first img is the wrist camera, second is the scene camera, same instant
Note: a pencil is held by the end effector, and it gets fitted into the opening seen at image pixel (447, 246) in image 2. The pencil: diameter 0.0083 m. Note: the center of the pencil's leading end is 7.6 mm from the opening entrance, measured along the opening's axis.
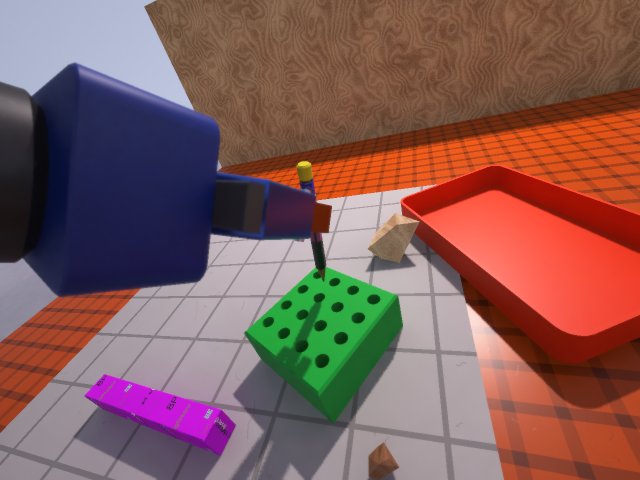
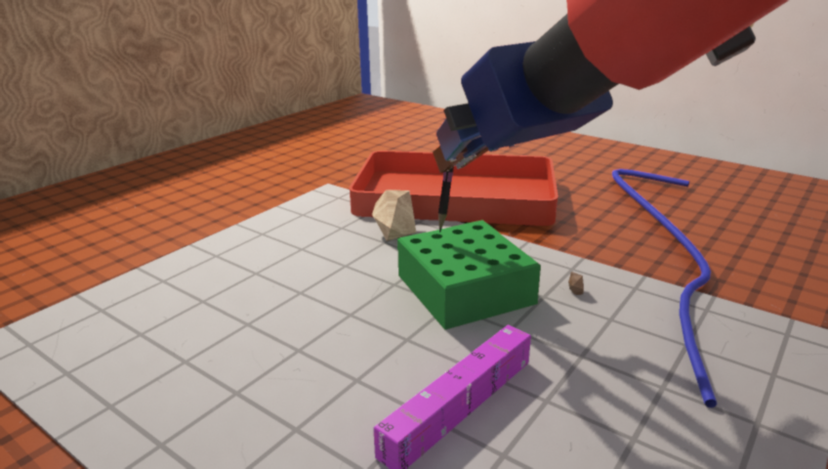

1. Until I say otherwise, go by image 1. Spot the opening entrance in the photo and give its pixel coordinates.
(319, 297)

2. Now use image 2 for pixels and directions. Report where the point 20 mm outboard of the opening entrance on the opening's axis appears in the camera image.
(447, 222)

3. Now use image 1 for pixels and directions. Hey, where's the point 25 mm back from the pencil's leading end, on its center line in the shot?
(319, 257)

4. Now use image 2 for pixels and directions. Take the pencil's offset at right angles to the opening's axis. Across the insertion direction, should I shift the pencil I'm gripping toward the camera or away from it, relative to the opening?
I should shift it toward the camera.

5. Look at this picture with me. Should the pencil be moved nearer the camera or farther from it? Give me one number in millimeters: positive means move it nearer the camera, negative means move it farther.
+8.4 mm

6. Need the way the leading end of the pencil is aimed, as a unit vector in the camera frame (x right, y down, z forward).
[-0.11, 0.93, 0.35]

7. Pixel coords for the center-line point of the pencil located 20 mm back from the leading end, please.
(443, 208)

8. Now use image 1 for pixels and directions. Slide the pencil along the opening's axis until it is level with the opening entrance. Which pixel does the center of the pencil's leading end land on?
(326, 288)

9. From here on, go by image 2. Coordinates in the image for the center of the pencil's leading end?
(439, 232)

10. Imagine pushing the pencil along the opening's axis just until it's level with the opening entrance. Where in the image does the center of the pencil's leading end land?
(439, 241)

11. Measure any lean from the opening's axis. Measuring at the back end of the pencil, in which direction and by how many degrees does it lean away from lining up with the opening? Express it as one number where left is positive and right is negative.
-7°

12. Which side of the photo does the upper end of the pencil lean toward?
The right.

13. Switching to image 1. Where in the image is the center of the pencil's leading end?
(323, 281)

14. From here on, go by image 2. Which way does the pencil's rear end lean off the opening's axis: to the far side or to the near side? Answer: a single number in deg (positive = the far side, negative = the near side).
+6

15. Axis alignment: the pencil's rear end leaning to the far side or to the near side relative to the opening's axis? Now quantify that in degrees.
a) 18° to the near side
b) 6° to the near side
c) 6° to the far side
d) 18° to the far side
c
